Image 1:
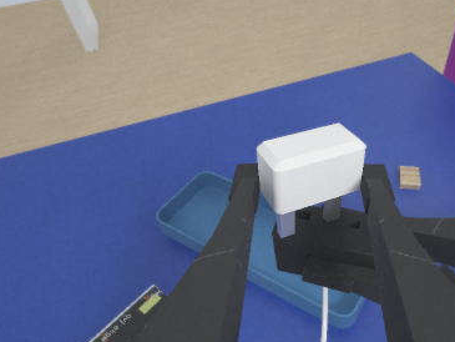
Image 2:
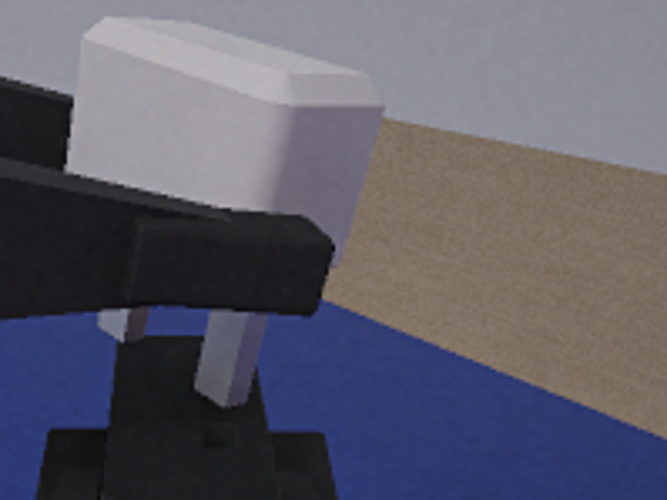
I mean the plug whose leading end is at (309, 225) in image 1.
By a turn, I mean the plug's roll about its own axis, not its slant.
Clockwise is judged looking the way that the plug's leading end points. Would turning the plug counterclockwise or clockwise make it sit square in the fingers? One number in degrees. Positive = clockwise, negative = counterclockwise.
27
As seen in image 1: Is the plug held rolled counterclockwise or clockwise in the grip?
counterclockwise
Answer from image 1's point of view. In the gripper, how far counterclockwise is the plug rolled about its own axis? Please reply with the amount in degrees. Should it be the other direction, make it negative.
27
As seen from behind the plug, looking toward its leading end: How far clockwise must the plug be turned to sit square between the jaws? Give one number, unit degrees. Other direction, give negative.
27
